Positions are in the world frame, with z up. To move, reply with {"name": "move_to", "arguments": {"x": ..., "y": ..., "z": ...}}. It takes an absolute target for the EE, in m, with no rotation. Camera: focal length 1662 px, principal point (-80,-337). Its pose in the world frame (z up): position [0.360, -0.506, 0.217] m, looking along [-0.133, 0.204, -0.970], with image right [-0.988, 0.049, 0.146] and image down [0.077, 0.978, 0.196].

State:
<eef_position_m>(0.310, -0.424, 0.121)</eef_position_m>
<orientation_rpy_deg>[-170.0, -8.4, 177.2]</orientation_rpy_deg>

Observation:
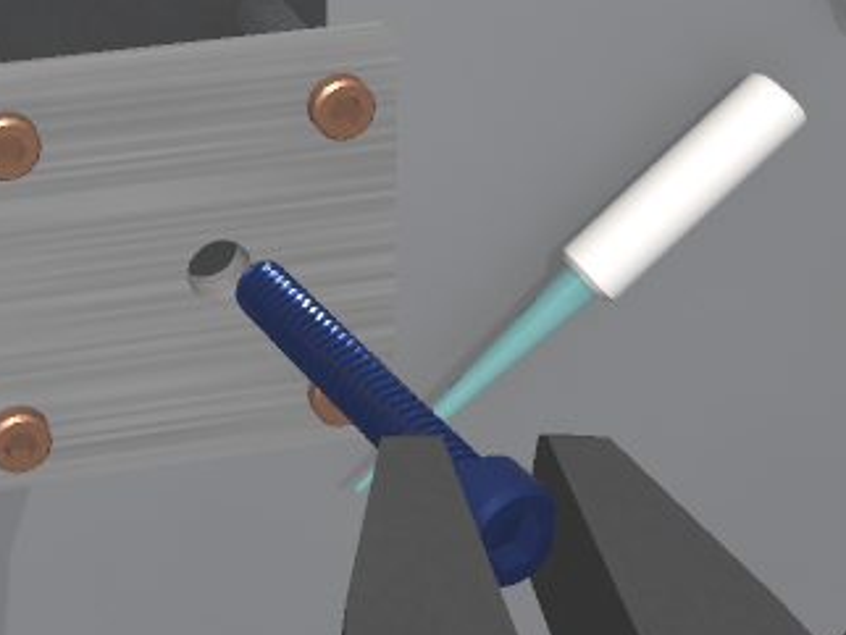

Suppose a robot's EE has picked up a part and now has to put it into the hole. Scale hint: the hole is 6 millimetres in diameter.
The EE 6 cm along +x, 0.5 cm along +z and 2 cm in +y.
{"name": "move_to", "arguments": {"x": 0.370, "y": -0.404, "z": 0.126}}
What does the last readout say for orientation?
[-170.0, -8.4, 177.2]
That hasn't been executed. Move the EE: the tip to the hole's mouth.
{"name": "move_to", "arguments": {"x": 0.311, "y": -0.420, "z": 0.112}}
